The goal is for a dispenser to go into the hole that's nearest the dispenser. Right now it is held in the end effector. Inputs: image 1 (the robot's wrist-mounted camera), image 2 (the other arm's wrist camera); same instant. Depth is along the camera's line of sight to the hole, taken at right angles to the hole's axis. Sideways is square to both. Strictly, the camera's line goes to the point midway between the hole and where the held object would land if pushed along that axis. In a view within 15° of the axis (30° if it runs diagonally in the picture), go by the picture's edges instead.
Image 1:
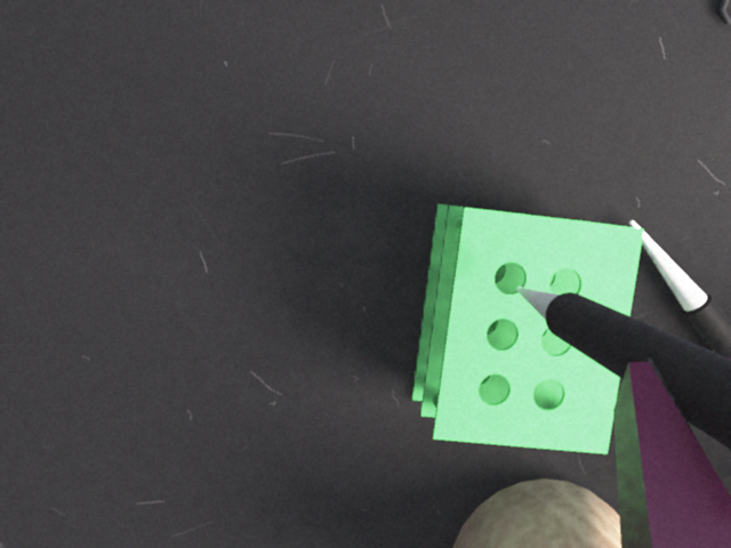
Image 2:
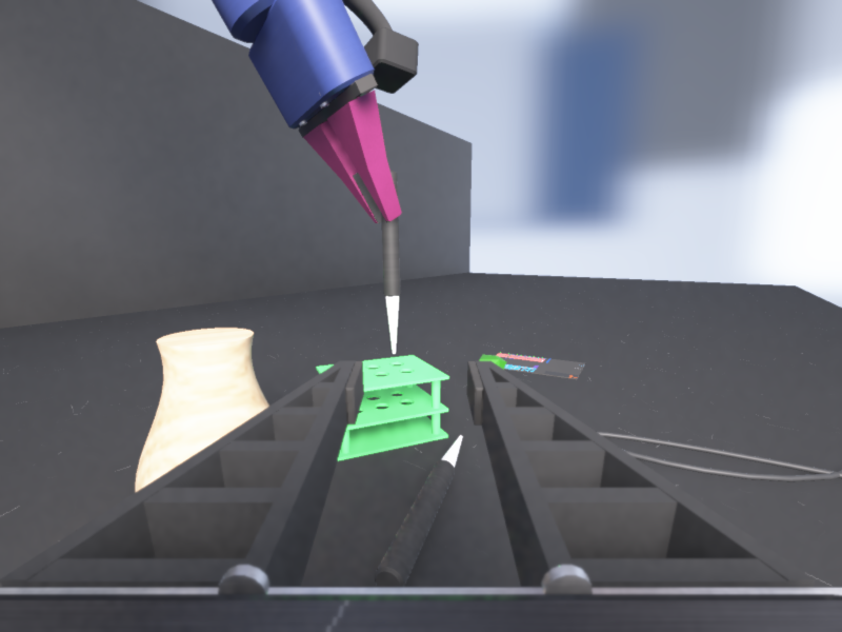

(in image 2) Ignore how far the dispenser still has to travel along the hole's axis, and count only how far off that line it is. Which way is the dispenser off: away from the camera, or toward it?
toward
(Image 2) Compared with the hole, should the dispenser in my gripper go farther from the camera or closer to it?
It should go farther from the camera.
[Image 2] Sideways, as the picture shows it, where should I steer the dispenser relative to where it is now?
Further right
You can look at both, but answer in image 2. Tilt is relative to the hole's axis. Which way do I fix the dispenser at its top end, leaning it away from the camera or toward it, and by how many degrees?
Toward the camera, 2°
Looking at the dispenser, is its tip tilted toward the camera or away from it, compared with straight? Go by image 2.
toward
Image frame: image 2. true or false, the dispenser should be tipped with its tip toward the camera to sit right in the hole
false
